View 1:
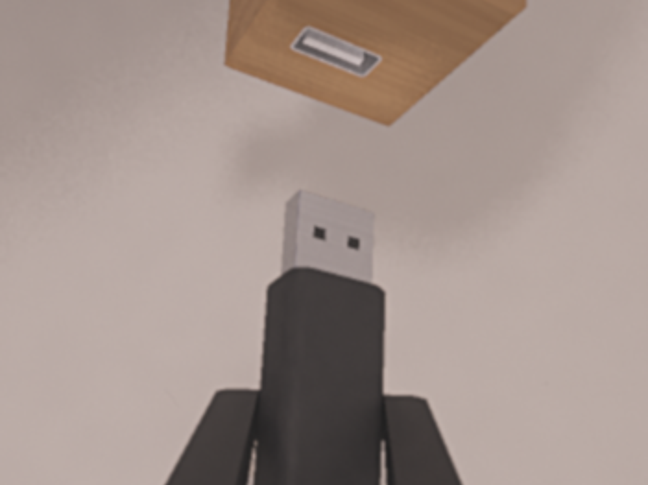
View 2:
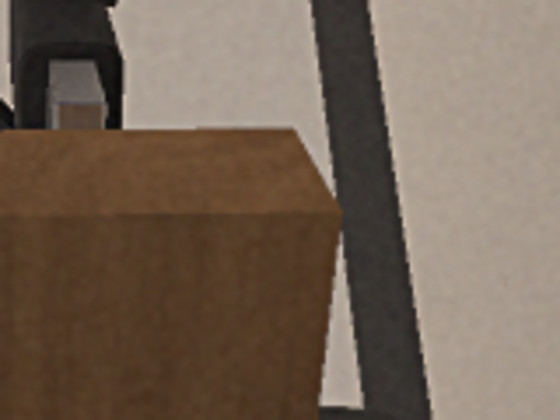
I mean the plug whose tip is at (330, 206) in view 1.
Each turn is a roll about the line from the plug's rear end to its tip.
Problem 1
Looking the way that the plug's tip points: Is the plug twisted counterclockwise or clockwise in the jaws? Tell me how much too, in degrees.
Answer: clockwise, 29 degrees

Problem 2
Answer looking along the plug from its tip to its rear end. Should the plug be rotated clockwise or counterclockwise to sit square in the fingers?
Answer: clockwise

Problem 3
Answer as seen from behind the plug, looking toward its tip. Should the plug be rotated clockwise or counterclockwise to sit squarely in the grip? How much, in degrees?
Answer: counterclockwise, 29 degrees

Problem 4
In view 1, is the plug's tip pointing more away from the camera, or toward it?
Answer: away
